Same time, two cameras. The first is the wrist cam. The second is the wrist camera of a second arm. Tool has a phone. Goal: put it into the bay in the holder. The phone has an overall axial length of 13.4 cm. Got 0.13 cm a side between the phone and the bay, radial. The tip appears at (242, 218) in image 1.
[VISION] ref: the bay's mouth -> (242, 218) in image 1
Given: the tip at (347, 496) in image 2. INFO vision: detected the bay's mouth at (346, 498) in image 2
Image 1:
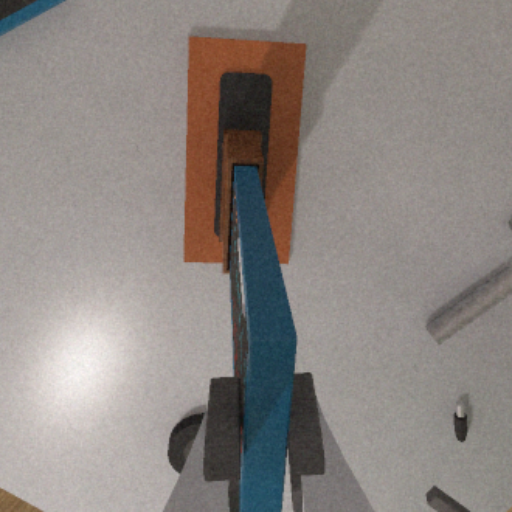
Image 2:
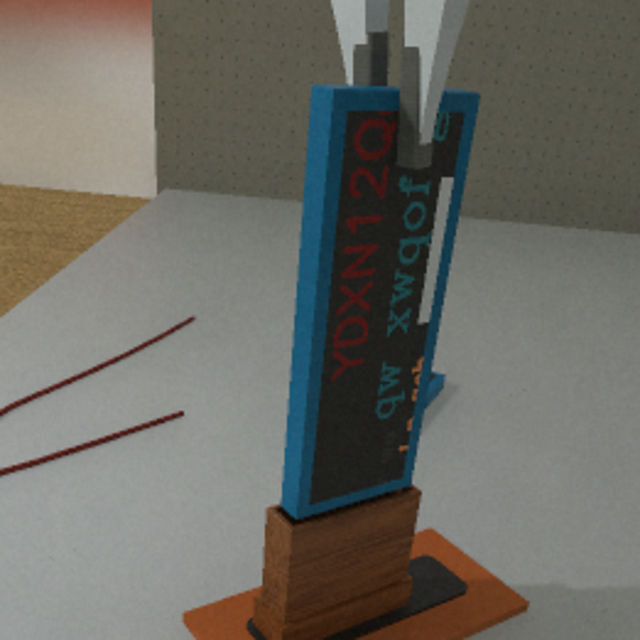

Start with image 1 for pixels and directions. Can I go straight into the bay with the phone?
Yes. It's lined up and straight, so guide it straight in.
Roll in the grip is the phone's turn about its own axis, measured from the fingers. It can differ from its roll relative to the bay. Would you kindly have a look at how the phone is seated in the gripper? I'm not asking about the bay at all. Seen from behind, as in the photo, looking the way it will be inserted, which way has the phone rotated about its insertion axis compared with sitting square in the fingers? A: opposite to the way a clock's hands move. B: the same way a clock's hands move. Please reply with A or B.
B
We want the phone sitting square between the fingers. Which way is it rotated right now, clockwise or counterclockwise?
Right now it's rotated clockwise, by 6°.
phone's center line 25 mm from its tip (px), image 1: (244, 240)
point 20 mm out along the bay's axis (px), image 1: (243, 235)
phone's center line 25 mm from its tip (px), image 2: (355, 436)
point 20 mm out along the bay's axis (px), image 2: (352, 451)
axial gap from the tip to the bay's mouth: 1 mm
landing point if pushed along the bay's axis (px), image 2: (347, 498)
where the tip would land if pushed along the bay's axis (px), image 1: (242, 217)
